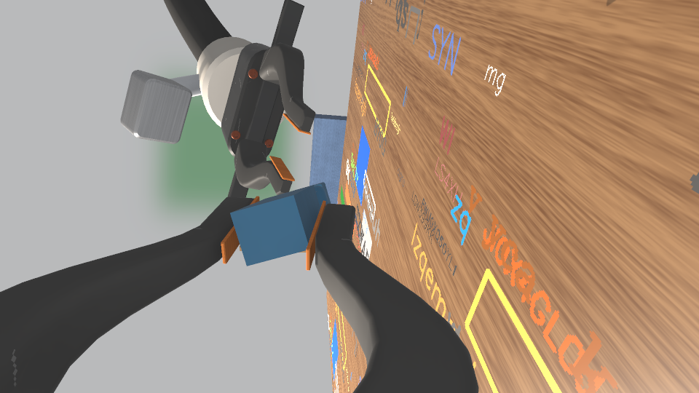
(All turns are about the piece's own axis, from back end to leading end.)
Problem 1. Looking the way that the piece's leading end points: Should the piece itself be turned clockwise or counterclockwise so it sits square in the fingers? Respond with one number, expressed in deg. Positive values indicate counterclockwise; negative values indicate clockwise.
-19
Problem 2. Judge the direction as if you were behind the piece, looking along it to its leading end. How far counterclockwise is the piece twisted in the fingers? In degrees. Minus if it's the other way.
19
